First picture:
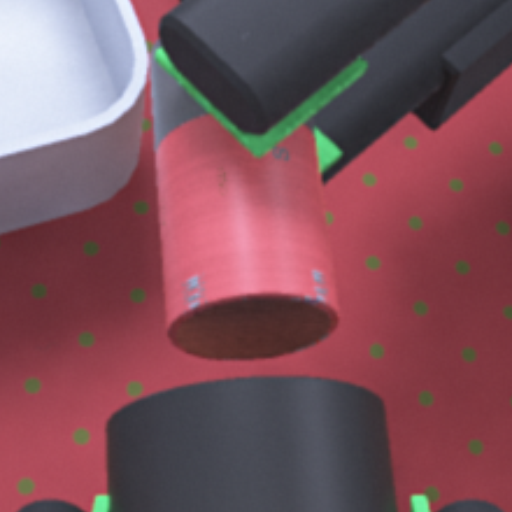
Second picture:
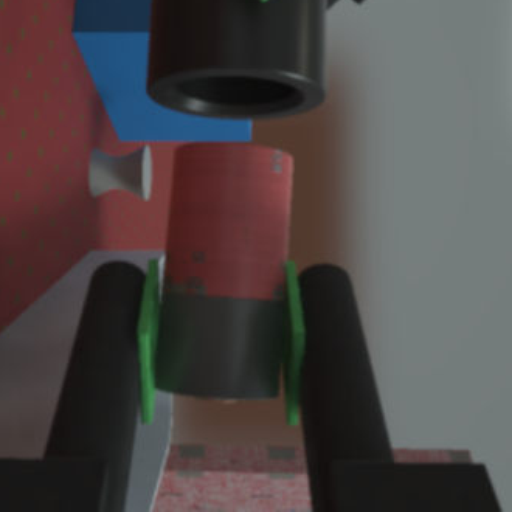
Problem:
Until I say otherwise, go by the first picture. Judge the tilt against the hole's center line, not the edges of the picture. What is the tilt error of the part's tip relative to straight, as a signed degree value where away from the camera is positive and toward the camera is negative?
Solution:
-2°
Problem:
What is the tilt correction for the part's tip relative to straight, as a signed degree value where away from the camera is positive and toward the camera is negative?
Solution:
+2°
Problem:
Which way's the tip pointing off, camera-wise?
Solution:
Toward the camera.
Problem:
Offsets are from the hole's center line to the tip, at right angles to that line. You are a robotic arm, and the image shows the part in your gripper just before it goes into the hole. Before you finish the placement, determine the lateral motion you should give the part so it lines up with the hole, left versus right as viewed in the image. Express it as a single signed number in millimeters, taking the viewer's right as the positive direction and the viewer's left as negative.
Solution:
-2 mm
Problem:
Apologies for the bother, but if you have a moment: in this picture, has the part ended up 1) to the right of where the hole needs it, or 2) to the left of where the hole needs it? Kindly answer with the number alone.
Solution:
1
